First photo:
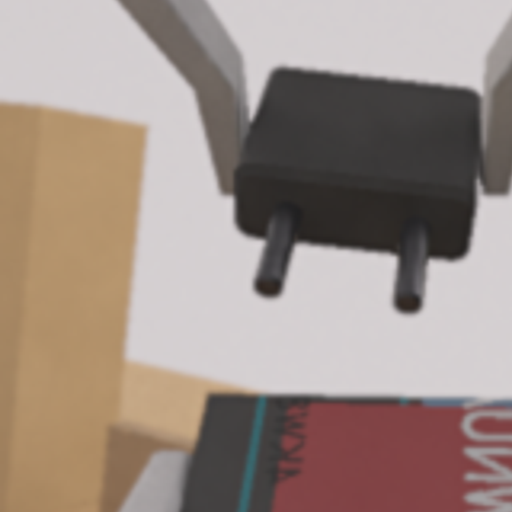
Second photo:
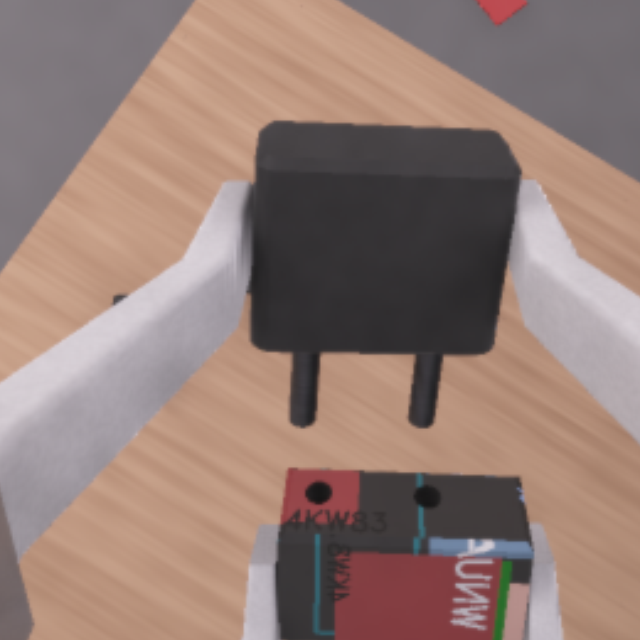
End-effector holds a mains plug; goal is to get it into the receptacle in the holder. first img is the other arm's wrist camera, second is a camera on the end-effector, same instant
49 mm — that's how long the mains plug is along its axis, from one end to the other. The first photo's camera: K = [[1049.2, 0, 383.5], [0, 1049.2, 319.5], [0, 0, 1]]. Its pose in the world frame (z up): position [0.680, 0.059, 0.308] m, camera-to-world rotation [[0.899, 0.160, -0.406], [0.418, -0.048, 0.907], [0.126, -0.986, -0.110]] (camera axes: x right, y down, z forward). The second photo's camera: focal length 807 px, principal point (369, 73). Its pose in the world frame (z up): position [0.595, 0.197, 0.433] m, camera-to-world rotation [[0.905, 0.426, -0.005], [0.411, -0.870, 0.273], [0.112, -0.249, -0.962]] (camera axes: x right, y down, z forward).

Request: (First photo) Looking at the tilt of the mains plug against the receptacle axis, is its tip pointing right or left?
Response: Left
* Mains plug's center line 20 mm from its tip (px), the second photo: (371, 317)
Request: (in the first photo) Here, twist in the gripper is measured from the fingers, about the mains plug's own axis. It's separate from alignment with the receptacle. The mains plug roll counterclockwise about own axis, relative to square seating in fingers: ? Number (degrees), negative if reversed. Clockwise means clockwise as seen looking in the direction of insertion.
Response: 4
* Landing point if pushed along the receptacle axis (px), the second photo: (359, 517)
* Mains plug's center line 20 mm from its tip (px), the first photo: (354, 210)
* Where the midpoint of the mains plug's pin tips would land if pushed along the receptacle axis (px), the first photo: (324, 413)
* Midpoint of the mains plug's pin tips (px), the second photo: (362, 420)
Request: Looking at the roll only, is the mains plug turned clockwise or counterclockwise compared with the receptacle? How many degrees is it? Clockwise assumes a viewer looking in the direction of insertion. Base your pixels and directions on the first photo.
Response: 5° counterclockwise
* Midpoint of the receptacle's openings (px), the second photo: (373, 494)
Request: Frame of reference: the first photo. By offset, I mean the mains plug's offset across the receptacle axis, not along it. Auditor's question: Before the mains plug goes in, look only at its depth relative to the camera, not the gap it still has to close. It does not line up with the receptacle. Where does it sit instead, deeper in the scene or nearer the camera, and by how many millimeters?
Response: Nearer the camera, 4.4 mm
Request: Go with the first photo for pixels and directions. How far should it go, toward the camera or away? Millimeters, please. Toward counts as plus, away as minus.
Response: -4.4 mm
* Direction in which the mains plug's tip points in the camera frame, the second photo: [-0.08, 0.93, 0.36]
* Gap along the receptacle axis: 21.2 mm
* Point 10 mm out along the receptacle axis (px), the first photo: (350, 382)
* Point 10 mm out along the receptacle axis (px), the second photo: (374, 451)
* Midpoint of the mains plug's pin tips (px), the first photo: (337, 297)
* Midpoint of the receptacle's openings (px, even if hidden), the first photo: (344, 440)
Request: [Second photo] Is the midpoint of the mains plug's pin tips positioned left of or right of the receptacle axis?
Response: Left
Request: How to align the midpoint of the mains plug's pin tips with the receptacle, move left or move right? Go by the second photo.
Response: Right
